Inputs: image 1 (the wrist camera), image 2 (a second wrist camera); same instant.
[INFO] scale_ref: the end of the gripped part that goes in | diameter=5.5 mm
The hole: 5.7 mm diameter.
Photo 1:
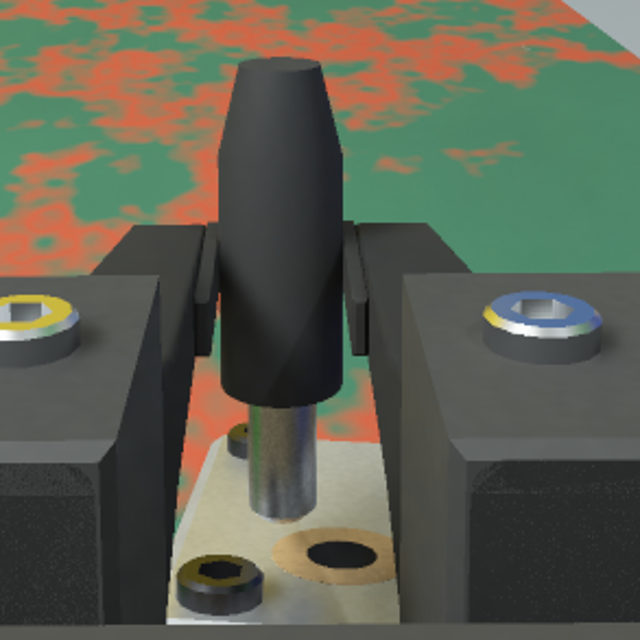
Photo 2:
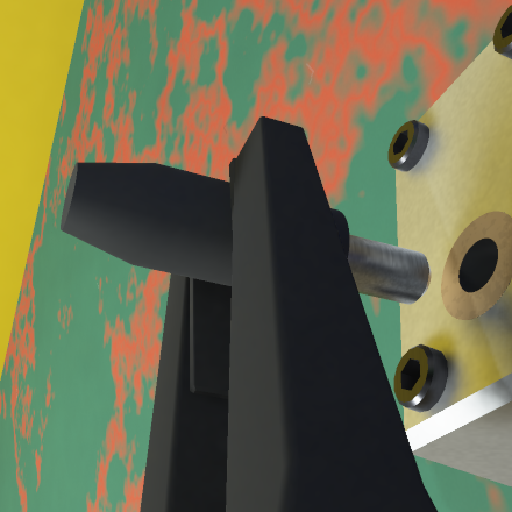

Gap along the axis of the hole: 3 mm
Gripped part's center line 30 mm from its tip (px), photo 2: (139, 213)
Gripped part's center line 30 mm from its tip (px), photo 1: (280, 148)
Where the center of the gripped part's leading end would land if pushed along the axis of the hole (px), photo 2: (446, 290)
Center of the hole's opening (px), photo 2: (478, 265)
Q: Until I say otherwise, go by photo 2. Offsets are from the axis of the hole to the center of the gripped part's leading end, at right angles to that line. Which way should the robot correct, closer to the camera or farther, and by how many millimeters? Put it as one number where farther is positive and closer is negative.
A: -3 mm
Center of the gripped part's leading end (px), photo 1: (282, 511)
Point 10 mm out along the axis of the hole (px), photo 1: (345, 432)
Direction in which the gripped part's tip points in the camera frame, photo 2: [0.94, 0.22, 0.26]
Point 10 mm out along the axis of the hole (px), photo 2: (390, 230)
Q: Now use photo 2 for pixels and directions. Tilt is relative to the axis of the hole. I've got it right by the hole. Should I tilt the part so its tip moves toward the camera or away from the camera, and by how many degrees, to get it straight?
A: Tip toward the camera, 4.4°
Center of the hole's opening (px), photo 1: (341, 555)
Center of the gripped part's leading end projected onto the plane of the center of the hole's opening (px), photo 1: (281, 552)
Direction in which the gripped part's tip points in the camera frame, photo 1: [0.01, 0.99, 0.16]
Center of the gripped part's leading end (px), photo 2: (419, 279)
